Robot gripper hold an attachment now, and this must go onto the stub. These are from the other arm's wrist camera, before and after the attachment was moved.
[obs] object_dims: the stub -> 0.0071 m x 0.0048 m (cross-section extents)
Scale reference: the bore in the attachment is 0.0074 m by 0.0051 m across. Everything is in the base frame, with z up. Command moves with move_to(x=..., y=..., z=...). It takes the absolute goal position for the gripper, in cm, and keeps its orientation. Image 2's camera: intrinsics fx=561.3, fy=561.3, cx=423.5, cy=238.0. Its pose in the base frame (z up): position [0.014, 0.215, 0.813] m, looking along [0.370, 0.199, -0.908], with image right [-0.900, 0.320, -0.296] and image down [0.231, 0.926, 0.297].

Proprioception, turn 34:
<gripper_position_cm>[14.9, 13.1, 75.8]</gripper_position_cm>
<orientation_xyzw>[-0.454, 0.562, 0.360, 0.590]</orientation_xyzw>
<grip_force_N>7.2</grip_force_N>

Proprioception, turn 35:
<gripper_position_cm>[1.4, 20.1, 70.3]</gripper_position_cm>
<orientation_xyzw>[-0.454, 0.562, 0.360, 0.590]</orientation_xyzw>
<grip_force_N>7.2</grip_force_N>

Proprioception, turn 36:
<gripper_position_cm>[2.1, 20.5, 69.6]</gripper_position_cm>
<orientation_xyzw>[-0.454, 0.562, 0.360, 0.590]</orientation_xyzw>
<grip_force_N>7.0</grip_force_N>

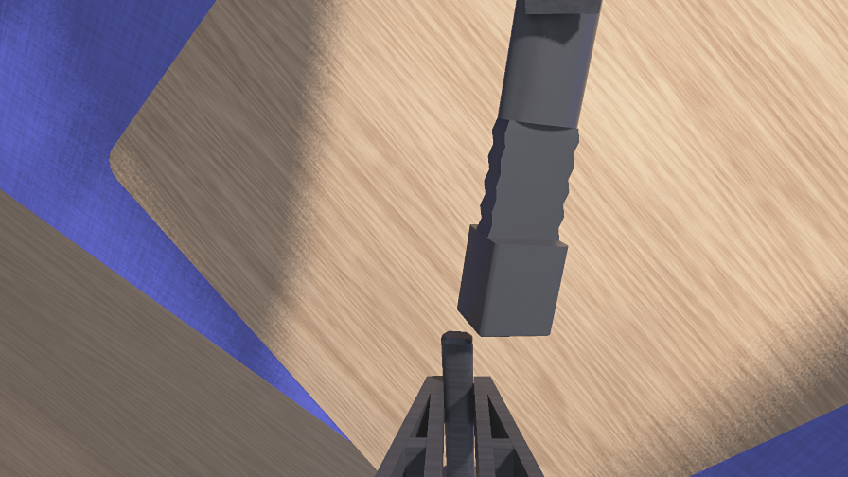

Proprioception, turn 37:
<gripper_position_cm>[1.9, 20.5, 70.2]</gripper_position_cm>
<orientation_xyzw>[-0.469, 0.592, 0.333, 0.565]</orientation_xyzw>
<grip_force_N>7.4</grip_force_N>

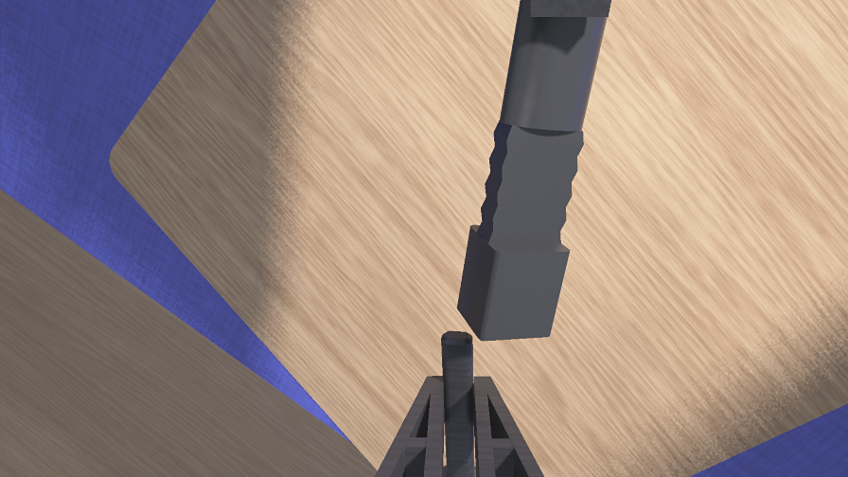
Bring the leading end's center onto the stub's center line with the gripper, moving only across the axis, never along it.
move_to(x=2.8, y=20.2, z=70.4)
